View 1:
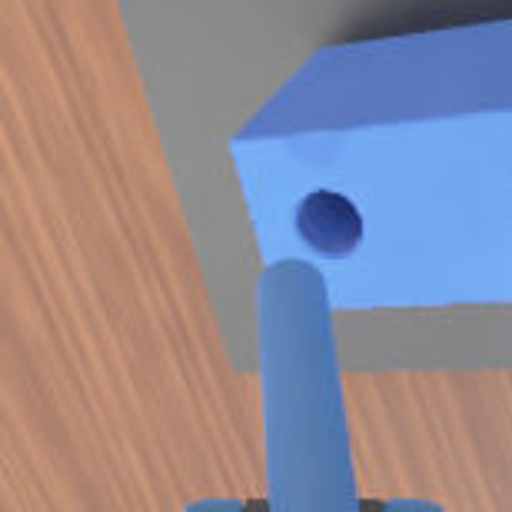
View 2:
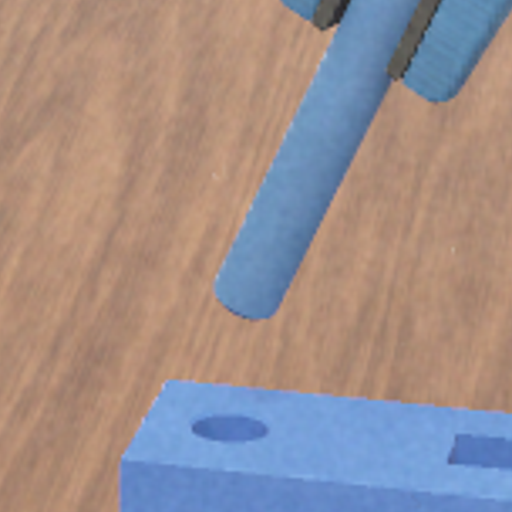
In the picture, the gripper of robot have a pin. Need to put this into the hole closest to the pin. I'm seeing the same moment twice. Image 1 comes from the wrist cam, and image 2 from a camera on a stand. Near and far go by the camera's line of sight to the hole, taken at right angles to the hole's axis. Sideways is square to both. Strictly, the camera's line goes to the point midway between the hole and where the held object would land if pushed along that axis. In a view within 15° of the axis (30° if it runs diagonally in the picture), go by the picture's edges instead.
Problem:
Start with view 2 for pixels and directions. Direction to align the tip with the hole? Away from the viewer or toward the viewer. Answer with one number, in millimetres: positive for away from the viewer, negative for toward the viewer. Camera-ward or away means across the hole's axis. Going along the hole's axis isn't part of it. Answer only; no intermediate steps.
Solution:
0.2
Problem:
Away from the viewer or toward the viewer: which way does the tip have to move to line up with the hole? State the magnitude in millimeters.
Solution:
away, 0.2 mm
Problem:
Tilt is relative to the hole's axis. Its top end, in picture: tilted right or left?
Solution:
right
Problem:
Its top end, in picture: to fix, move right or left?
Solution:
left
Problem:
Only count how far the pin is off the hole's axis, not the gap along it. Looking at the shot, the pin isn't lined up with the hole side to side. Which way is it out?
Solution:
Right
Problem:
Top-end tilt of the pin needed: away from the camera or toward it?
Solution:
The top end needs tilting 11° away from the camera.
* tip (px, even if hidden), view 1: [290, 284]
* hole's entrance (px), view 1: [327, 224]
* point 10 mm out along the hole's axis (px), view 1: [302, 259]
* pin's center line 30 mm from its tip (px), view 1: [306, 440]
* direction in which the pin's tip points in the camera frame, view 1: [0.00, -0.42, 0.91]
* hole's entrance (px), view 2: [230, 425]
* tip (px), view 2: [242, 302]
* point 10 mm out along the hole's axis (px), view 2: [233, 351]
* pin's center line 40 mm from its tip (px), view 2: [374, 34]
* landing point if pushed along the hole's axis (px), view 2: [237, 426]
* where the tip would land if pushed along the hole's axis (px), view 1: [333, 223]
